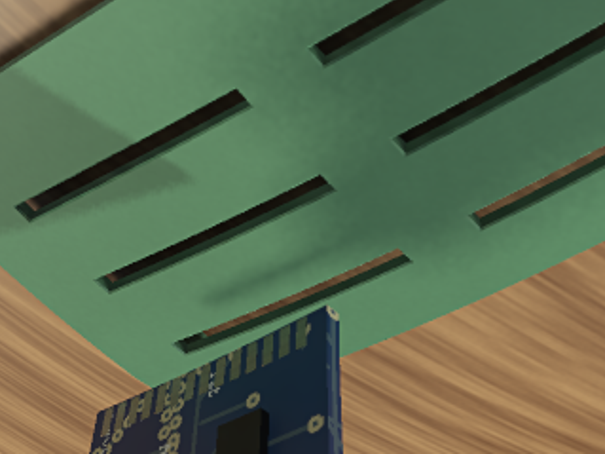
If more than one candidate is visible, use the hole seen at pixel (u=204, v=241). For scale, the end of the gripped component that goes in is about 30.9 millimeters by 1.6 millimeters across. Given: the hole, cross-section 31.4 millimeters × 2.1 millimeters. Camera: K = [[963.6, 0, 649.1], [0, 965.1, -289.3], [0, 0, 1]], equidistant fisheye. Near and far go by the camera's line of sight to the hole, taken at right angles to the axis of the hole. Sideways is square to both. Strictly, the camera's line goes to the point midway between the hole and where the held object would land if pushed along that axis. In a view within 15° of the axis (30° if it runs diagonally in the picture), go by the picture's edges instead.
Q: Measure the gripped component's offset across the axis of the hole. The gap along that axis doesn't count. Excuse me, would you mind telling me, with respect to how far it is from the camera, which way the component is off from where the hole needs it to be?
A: Too far from the camera

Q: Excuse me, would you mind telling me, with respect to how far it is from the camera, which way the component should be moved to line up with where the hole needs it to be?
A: Nearer the camera

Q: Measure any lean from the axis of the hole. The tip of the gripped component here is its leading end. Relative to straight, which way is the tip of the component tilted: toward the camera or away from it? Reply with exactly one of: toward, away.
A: away

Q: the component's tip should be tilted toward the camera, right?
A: yes

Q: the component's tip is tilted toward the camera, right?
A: no

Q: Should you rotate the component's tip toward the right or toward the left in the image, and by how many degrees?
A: Toward the right, 3.3°

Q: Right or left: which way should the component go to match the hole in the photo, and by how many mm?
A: Left, 3.1 mm

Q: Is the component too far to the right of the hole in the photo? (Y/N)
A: Y

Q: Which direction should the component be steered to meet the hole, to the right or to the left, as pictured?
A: It should be steered to the left.
